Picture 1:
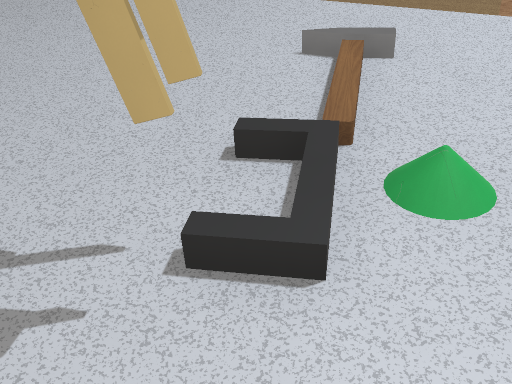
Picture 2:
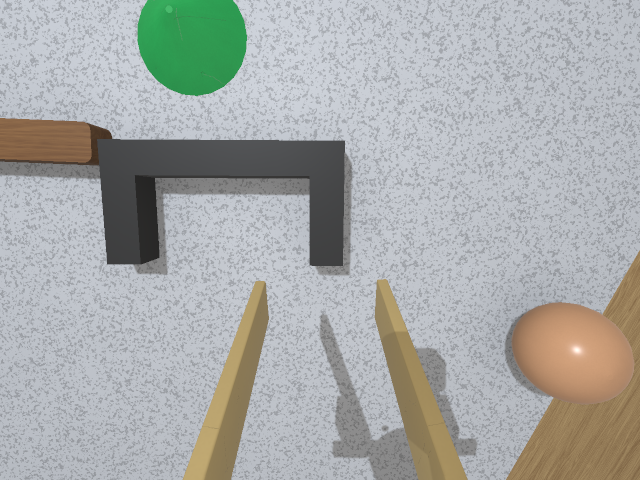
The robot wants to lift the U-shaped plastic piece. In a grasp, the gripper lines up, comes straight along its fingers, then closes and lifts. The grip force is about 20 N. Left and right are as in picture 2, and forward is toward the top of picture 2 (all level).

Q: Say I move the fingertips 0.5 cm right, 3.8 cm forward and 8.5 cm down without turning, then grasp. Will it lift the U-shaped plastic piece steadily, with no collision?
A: Yes.

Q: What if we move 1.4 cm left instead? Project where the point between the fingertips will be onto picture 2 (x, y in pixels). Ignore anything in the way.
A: (291, 299)

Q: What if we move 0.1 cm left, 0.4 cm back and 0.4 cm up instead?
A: (319, 310)

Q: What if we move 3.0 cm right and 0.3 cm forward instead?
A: (387, 293)

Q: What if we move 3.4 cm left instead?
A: (246, 299)
